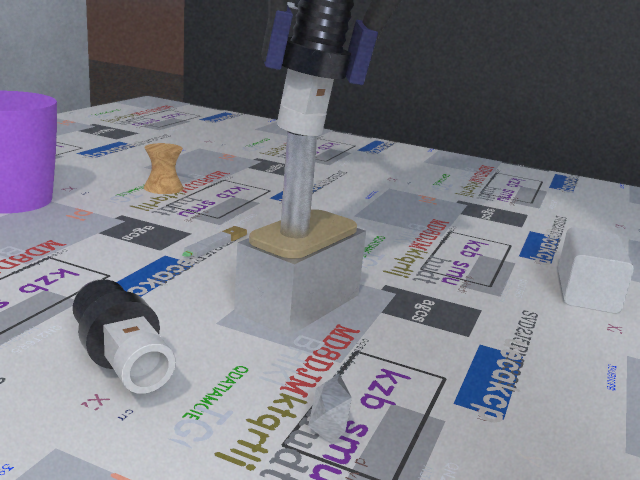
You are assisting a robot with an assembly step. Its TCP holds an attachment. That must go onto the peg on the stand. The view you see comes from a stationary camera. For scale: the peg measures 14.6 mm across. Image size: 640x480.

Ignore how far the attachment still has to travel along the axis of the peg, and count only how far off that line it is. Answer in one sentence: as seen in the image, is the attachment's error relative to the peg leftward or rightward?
Its error is leftward.
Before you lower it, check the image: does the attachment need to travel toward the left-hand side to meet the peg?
No
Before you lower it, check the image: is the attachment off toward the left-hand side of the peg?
Yes
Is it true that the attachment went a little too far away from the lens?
No
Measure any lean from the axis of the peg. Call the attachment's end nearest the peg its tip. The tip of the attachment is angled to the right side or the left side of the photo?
It is angled to the left side.
